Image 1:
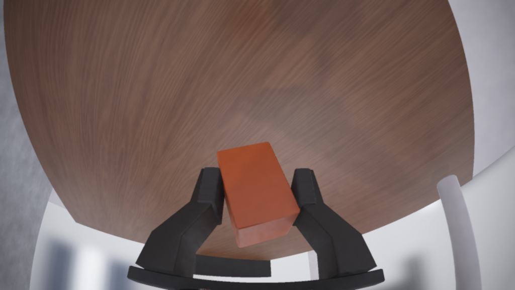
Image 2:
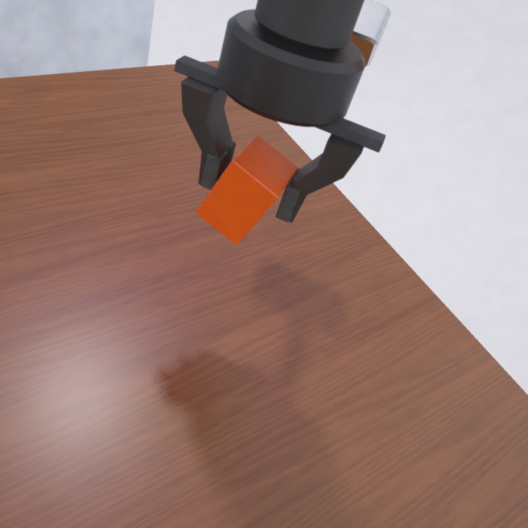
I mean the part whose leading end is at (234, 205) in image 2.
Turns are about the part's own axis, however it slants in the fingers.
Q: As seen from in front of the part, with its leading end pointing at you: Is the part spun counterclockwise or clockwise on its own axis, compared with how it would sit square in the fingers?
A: Clockwise

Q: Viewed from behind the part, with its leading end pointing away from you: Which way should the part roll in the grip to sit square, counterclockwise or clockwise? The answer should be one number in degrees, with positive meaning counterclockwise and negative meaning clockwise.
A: -18

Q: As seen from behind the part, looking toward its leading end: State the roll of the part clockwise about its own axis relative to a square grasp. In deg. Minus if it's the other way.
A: -18

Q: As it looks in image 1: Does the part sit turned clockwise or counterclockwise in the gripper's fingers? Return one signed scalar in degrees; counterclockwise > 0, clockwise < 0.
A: +18
